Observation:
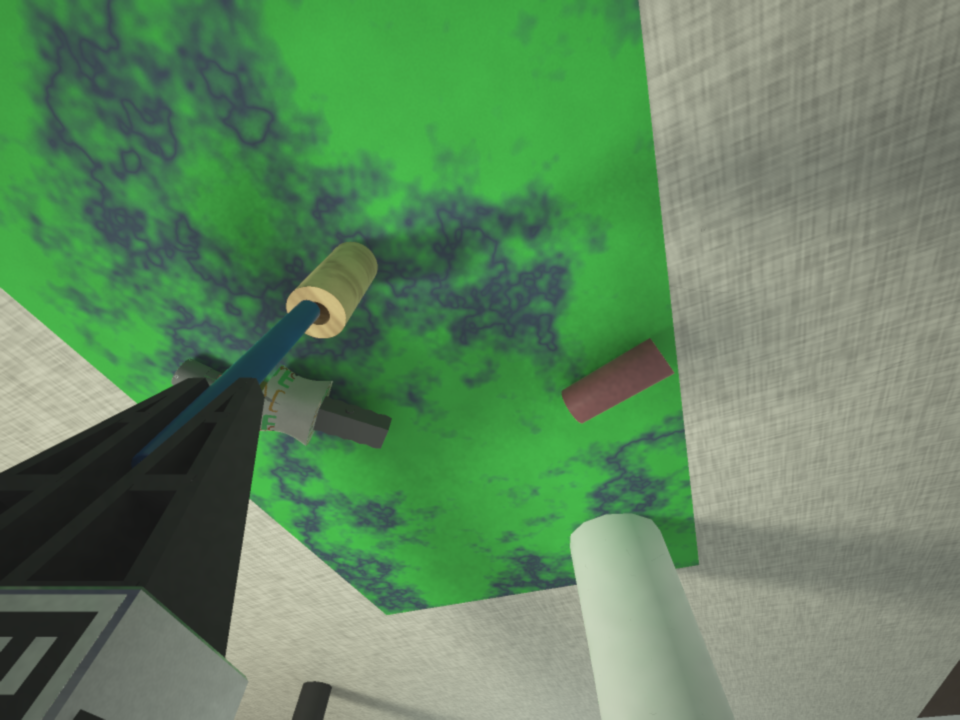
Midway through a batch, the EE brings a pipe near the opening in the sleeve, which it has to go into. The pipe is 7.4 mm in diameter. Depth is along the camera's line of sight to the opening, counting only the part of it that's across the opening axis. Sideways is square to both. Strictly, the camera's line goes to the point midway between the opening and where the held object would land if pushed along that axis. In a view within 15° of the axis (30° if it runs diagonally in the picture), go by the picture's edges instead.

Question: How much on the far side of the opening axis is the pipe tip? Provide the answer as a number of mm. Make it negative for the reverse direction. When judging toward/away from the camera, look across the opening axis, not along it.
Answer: -7
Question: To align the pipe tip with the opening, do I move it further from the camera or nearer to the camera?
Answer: further
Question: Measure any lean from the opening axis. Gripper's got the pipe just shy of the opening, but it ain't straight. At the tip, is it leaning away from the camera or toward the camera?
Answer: Away
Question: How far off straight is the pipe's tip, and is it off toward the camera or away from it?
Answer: 4°, away from the camera
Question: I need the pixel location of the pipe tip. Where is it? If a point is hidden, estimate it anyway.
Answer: [308, 310]
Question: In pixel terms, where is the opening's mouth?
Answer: [316, 313]
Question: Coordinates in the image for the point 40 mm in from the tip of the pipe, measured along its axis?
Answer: [246, 374]
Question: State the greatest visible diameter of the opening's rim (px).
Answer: 29 px
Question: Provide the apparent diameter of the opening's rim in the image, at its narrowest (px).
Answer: 22 px
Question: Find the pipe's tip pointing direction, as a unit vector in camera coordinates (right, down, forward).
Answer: [-0.01, -0.50, 0.86]
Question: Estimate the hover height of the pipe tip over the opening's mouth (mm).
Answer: 11 mm
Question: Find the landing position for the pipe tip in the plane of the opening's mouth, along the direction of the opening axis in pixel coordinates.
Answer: [320, 296]
